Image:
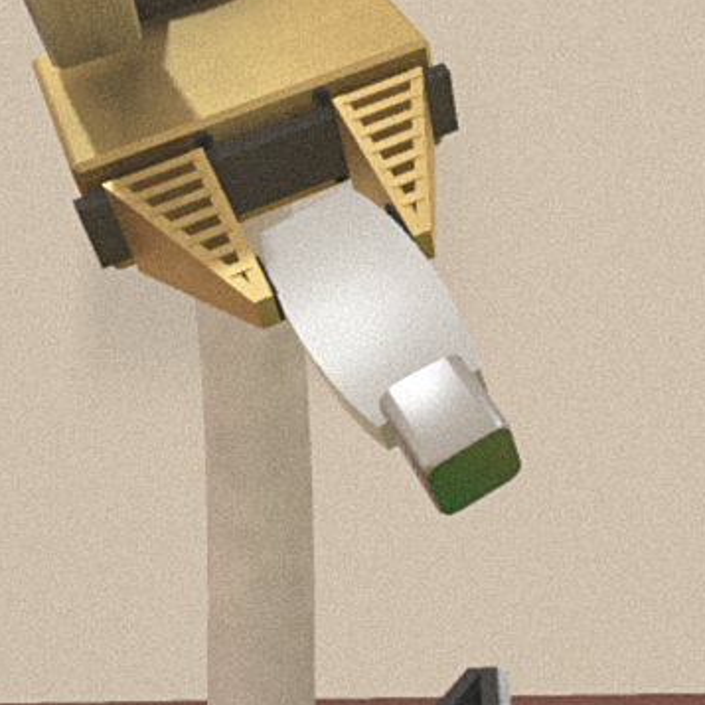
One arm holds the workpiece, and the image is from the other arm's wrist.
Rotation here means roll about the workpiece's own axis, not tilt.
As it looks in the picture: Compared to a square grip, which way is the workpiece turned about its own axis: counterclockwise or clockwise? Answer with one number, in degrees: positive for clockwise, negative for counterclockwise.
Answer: -7
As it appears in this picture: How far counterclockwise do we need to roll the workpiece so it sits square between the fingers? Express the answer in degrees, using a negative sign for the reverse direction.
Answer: -7
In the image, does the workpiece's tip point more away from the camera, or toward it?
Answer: Toward
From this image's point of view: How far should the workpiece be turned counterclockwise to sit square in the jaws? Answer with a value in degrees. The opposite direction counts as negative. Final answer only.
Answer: -7
